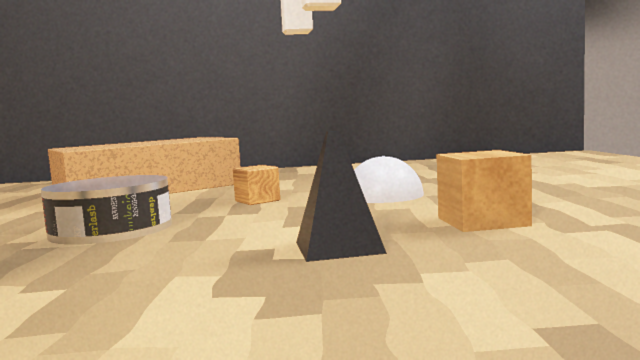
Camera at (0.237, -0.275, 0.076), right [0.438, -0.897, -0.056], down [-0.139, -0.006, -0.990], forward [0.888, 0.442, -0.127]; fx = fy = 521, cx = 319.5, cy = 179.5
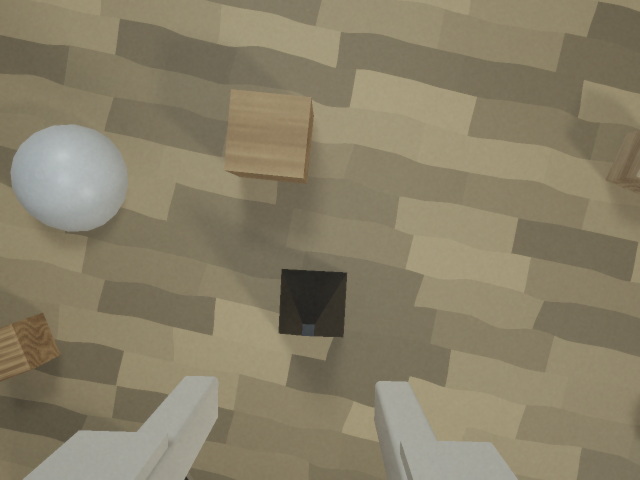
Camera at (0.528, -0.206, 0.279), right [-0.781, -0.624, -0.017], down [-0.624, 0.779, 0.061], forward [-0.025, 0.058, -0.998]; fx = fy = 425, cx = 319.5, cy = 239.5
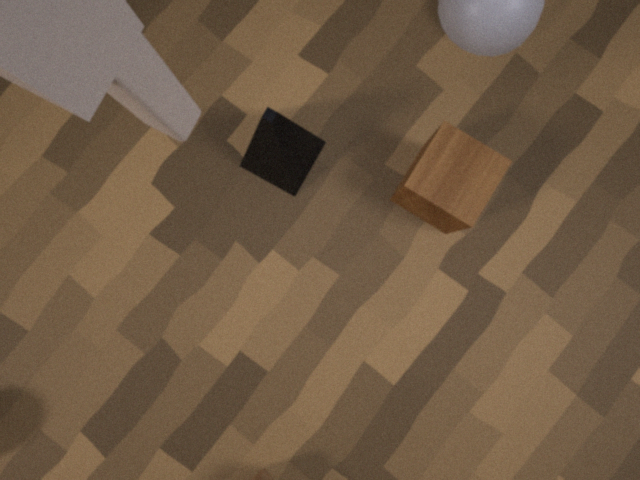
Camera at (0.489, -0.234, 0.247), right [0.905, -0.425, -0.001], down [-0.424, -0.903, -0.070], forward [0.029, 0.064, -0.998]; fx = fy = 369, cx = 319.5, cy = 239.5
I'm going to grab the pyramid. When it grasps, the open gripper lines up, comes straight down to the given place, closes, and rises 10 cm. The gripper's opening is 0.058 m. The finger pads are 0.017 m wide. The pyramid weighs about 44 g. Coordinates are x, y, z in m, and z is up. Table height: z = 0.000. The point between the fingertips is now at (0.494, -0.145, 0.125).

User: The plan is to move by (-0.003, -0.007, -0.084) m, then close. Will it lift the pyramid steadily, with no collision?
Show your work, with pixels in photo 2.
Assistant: Open fingertips: (267, 328) and (369, 331)
Their height above the table: 0.041 m
Way in: clear.
The fingers overlap it by 0.025 m from their tips.
Width at the pads: 0.018 m
Once gripped, the pads press on it about 15° from head-on.
Weight: about 44 g
Center of mass: (311, 309), 0.004 m horizontally from the middle of where it's gripped
The pads can hold that.
Answer: Yes.

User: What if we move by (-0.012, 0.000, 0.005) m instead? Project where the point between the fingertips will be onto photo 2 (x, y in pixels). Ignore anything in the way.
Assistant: (321, 426)
